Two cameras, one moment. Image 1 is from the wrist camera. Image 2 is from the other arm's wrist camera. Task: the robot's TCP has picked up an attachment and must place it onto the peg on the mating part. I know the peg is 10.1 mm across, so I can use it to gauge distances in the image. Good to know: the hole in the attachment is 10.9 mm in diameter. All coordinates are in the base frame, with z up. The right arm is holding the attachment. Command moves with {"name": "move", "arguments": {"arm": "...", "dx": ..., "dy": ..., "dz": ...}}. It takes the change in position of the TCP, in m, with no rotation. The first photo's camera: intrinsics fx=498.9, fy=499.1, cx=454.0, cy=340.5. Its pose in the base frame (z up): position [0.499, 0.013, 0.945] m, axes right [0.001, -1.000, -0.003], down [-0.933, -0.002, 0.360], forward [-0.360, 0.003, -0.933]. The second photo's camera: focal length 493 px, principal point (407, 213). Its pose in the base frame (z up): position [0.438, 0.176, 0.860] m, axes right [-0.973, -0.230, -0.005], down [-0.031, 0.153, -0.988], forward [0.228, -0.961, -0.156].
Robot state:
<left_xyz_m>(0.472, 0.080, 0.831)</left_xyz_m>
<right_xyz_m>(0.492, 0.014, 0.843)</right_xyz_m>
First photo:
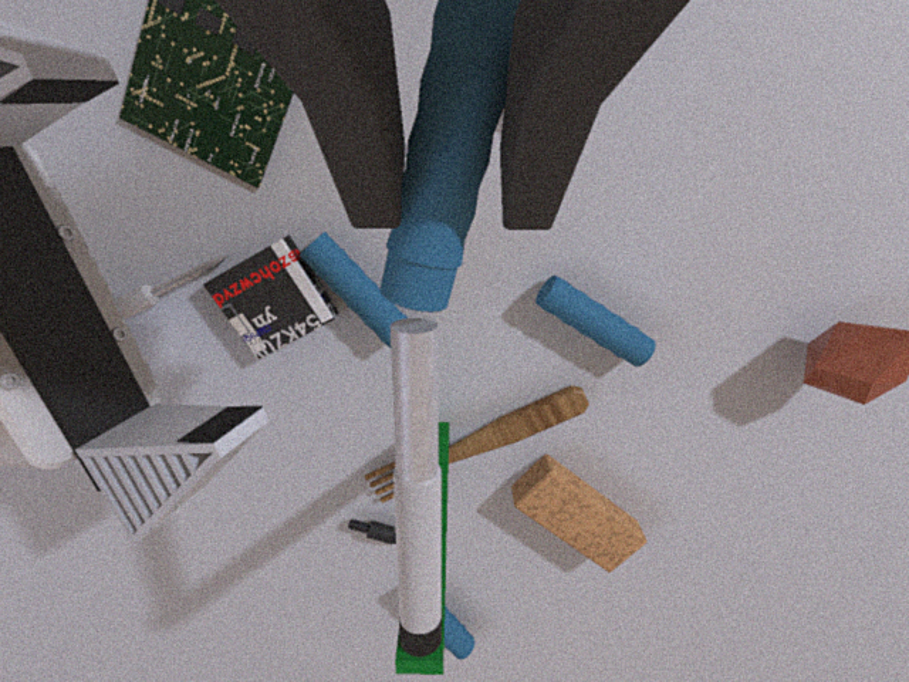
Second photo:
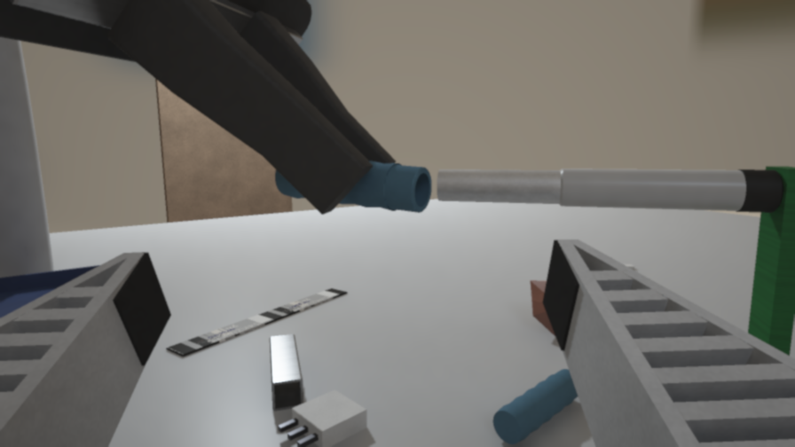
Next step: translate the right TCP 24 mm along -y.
{"name": "move", "arguments": {"arm": "right", "dx": 0.000, "dy": -0.024, "dz": 0.000}}

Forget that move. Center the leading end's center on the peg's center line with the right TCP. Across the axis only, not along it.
{"name": "move", "arguments": {"arm": "right", "dx": 0.000, "dy": 0.000, "dz": 0.002}}
